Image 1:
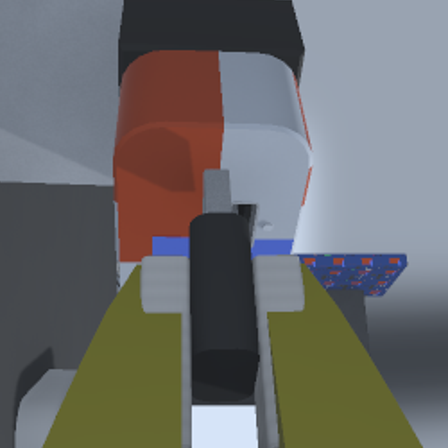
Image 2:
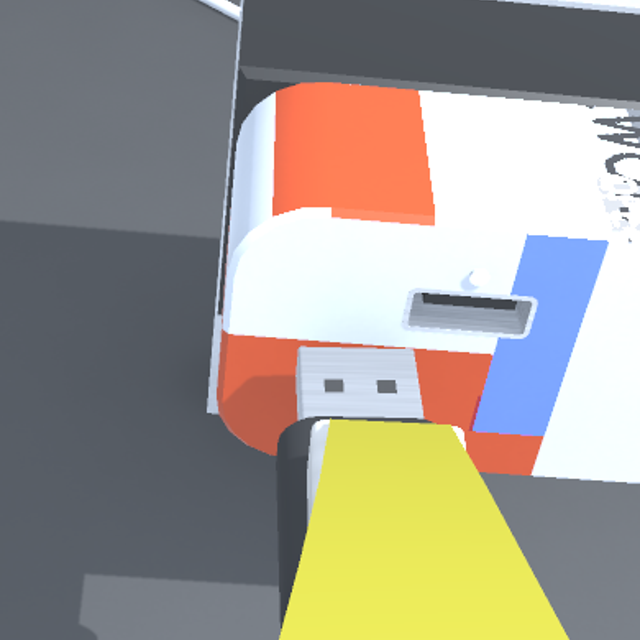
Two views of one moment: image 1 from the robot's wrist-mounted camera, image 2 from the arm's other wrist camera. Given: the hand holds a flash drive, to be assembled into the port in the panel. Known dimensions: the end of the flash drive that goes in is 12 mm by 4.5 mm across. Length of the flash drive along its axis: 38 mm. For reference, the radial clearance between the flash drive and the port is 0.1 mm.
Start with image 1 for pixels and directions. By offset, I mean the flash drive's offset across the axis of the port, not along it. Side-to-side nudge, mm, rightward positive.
5 mm

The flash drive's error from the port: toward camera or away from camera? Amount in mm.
Toward camera, 12 mm.

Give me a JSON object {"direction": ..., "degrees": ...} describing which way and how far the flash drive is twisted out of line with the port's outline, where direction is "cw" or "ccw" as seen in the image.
{"direction": "ccw", "degrees": 2}

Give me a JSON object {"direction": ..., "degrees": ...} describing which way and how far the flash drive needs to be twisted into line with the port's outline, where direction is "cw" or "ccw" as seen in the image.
{"direction": "cw", "degrees": 2}

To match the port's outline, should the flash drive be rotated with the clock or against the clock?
with

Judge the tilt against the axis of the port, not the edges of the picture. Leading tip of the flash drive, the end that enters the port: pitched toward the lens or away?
Toward the lens

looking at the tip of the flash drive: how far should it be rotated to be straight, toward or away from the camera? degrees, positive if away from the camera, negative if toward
+2°

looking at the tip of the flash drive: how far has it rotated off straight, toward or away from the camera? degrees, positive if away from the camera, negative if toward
-2°
